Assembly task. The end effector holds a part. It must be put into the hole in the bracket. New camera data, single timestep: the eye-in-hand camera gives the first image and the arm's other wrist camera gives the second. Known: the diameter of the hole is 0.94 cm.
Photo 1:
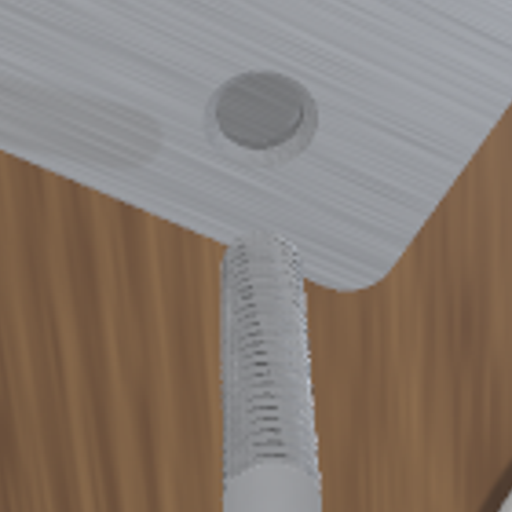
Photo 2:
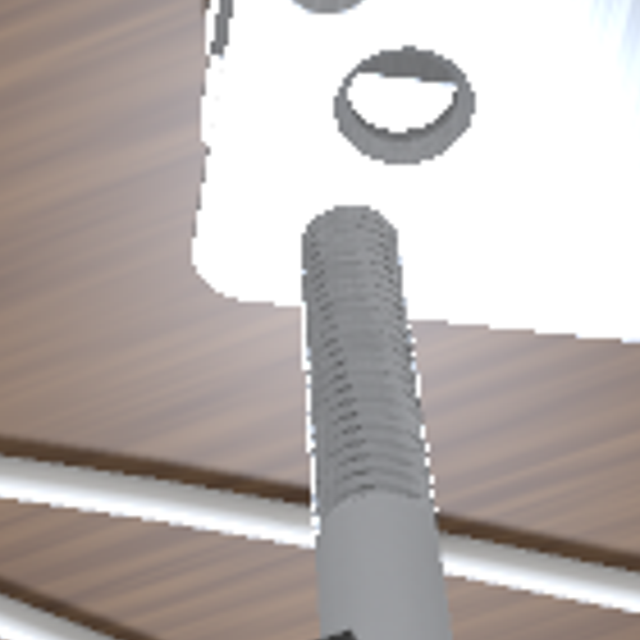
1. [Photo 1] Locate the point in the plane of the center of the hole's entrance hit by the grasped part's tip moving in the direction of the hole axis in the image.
[253, 165]

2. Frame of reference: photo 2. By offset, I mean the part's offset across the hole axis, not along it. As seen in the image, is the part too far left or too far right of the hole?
Too far left

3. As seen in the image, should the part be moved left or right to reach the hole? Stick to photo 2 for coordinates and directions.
Right

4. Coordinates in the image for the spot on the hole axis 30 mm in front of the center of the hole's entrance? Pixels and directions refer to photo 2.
[436, 355]

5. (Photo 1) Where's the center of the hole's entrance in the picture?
[260, 120]

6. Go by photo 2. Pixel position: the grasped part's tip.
[348, 242]

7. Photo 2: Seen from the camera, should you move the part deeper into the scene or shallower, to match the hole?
Shallower

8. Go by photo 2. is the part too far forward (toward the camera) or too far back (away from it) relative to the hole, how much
too far back, 0.7 mm

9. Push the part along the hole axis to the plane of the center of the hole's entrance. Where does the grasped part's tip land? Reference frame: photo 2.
[340, 120]

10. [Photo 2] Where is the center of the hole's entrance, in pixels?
[404, 106]

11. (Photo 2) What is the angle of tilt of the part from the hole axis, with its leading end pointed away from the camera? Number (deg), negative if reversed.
1.8

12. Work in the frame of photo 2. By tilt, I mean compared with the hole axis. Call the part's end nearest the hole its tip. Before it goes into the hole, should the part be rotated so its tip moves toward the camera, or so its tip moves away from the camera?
It should be rotated so its tip moves toward the camera.

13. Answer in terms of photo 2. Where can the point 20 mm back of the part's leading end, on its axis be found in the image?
[366, 429]

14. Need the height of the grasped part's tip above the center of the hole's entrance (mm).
16.2

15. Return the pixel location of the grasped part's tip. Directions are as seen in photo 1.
[261, 262]

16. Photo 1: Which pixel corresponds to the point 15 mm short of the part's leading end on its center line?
[266, 370]

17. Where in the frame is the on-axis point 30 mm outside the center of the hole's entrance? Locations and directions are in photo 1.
[278, 313]

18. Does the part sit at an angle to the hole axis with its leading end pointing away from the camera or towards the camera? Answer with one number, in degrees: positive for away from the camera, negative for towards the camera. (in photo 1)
1.4
